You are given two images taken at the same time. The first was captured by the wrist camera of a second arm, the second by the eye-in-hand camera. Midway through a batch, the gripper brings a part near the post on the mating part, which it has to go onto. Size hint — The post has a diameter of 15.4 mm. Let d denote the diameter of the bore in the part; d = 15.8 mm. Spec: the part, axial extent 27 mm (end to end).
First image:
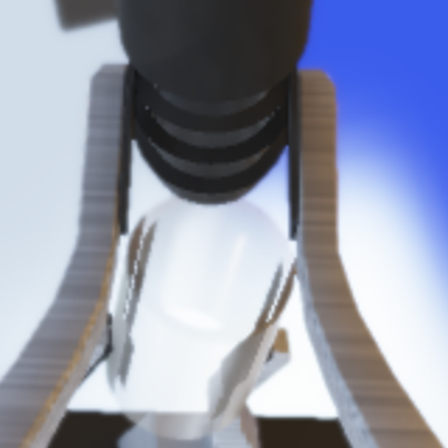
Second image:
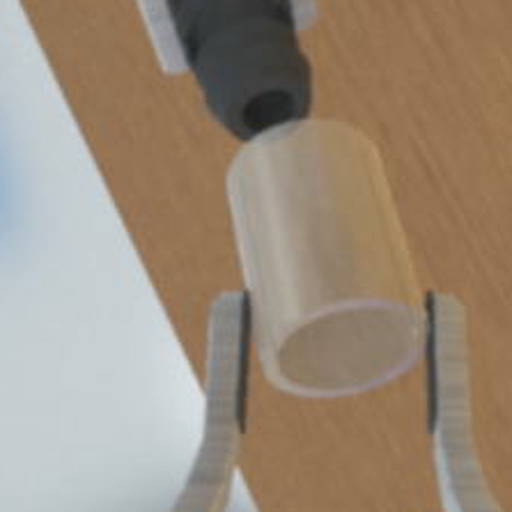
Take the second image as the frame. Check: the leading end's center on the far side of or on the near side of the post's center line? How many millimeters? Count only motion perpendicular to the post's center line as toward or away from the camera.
Near side, 3.8 mm

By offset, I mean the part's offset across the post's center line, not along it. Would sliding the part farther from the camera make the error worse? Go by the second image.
No

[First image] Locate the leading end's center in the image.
(211, 262)

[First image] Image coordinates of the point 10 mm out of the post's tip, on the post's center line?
(208, 206)

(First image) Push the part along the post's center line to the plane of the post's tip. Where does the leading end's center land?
(214, 187)

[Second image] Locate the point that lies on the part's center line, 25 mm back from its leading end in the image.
(343, 337)

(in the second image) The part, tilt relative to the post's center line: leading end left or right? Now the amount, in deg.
Right, 7 degrees

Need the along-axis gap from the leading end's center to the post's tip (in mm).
15.5 mm

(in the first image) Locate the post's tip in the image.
(210, 155)

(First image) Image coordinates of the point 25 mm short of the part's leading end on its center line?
(181, 360)

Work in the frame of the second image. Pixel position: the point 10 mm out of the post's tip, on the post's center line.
(291, 163)

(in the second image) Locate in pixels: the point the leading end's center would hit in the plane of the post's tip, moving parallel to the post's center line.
(267, 90)

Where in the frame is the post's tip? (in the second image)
(269, 111)

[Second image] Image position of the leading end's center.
(303, 172)
